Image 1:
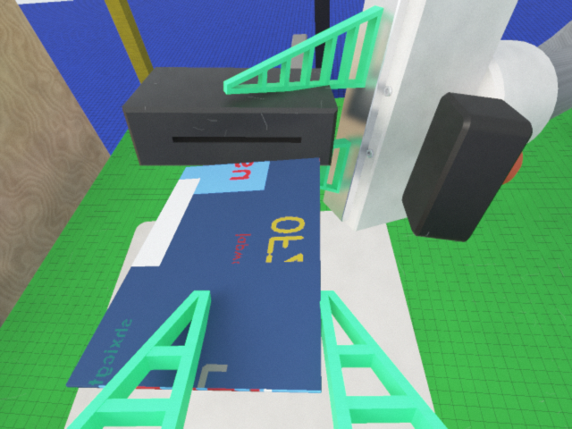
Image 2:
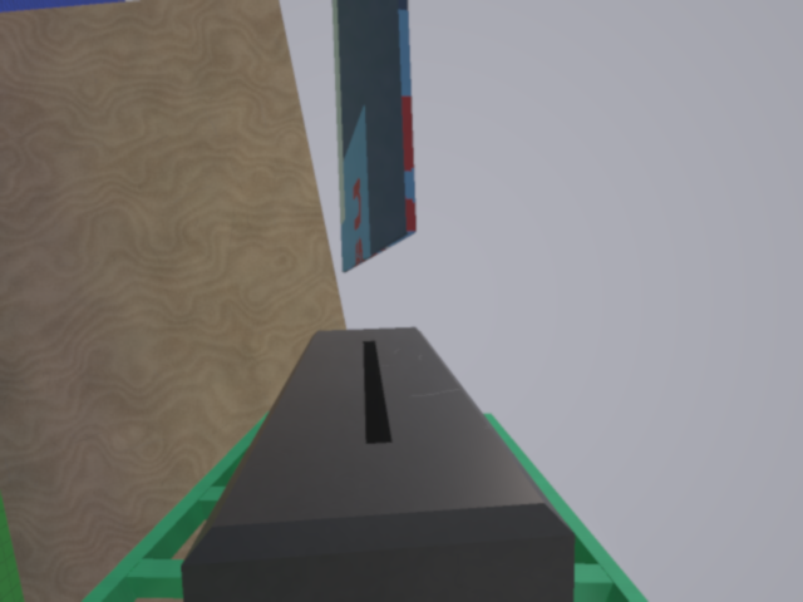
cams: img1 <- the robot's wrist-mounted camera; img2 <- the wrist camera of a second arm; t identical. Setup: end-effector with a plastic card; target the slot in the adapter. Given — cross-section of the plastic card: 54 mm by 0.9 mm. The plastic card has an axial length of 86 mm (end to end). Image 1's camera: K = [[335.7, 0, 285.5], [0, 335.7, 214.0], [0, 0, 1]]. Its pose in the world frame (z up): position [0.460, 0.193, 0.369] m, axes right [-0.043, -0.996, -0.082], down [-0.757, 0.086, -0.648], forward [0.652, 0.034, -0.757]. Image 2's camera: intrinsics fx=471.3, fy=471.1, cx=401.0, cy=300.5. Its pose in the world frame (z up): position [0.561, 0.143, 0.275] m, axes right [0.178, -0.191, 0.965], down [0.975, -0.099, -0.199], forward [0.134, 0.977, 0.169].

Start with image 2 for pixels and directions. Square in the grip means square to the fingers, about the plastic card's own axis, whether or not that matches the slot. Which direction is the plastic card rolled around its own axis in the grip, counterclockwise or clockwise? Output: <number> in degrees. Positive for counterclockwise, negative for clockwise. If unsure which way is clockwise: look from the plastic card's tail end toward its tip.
8
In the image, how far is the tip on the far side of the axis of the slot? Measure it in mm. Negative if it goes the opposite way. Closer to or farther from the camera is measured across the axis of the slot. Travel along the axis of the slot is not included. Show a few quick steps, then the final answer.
Image 2: tip at [364, 260], slot at [372, 373]
Image 1: tip at [251, 163], slot at [237, 139]
Let g be the gap along the axis, d the offset away from image 2's camera, and s the offset to the right in image 2
s ≈ -0.5 mm
In image 2 it looks 15.8 mm out along the axis: 0.97 g + 0.25 d = 15.8
In image 1 it looks 6.9 mm across the axis (right is positive): -0.98 d - 0.21 s = 6.9
Solving: g = 18.1 mm, d = -6.9 mm
Answer: -6.9
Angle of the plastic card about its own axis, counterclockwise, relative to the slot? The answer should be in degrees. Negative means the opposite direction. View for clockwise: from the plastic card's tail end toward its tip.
8
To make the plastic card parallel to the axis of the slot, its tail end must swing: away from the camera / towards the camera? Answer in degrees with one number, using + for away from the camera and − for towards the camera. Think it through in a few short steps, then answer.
Tip at [364, 260]
30 mm back along its center line: [357, 49]
If it were straight, that would be at [357, 38]
The difference has a component of 9.7 px away from the camera
At about 3.16 px/mm, that's 9.7 / 3.16 = 3.1 mm
Its tail end leans asin(3.1 / 30) = 6° that way, so its tip points towards the camera
Answer: -6
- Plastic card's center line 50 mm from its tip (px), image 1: [224, 256]
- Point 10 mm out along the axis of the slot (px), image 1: [235, 151]
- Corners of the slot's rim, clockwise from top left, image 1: [171, 136], [301, 137], [301, 142], [173, 142]
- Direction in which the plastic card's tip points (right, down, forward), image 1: [0.07, -0.65, 0.76]
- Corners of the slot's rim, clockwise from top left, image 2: [362, 341], [375, 340], [392, 442], [365, 444]
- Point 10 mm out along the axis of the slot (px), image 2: [370, 311]
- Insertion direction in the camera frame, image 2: [0.03, 0.99, 0.11]
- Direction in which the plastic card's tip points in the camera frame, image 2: [0.04, 1.00, 0.00]
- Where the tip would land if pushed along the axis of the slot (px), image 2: [369, 385]
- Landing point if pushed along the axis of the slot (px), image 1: [253, 141]
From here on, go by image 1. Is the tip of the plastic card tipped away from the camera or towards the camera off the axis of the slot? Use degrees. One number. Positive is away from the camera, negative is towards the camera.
-1
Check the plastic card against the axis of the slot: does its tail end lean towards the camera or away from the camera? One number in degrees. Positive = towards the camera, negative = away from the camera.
-1
